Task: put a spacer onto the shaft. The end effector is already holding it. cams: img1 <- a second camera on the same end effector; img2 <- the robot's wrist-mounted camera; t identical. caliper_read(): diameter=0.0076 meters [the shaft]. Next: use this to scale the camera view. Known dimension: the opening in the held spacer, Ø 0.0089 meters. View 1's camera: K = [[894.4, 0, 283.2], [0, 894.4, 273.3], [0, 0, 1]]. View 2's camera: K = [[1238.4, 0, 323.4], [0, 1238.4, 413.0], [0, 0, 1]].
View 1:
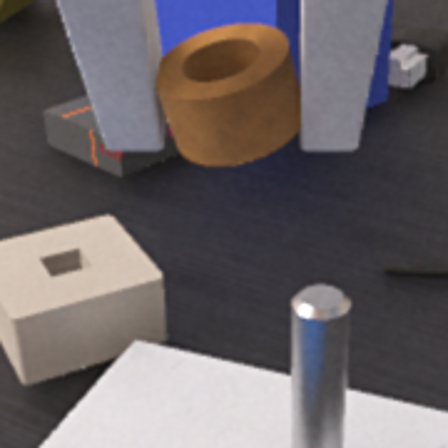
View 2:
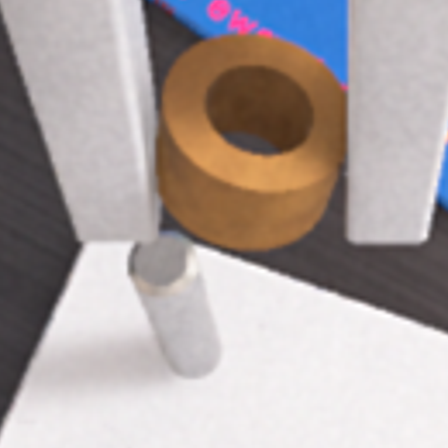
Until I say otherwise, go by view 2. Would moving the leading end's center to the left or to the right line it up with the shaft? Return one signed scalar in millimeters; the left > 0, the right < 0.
+9
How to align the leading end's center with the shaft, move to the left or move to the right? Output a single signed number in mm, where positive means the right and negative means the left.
-9
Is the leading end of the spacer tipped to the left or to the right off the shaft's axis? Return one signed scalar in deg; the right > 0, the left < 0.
-15
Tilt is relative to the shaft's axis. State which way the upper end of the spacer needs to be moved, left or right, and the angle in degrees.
Left, 15 degrees
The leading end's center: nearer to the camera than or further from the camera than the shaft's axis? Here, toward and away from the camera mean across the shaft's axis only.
nearer
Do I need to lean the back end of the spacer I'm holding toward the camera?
Yes.
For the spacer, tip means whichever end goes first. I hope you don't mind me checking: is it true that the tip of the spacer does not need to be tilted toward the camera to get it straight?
Yes
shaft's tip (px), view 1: (321, 296)
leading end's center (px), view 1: (240, 127)
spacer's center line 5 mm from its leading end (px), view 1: (229, 90)
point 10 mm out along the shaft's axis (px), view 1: (323, 228)
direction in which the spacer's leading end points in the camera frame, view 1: [0.22, 0.72, 0.66]
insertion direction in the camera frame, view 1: [0.00, 0.85, 0.52]
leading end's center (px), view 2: (241, 174)
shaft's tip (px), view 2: (161, 260)
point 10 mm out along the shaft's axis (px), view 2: (148, 223)
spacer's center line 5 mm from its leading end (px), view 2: (251, 139)
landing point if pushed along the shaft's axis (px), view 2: (255, 268)
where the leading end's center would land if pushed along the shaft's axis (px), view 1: (245, 293)
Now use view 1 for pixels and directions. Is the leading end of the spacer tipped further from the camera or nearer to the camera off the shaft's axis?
further
